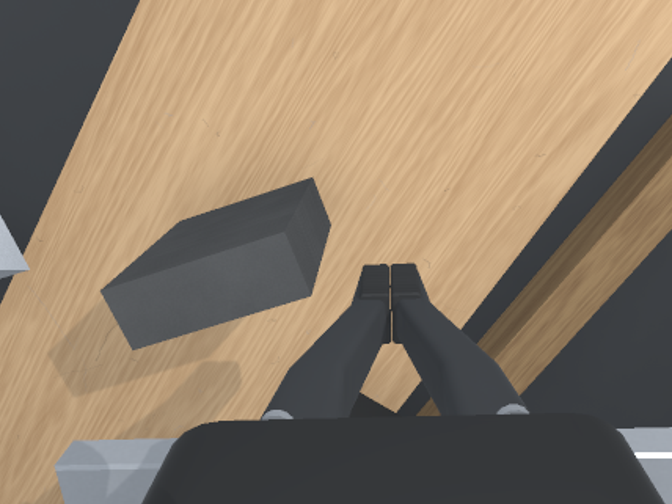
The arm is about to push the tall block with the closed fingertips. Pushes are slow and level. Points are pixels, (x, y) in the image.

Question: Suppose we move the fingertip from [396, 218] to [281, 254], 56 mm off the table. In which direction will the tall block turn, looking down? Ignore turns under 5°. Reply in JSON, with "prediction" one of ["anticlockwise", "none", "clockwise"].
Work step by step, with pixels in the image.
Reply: In the image, it goes mostly left.
The center of mass is at [234, 252]. Projected to the push's height, it's at [219, 274].
The push's line passes through the center of mass.
Pushing left, through the center of mass, slides it with almost no turn.
Answer: {"prediction": "none"}
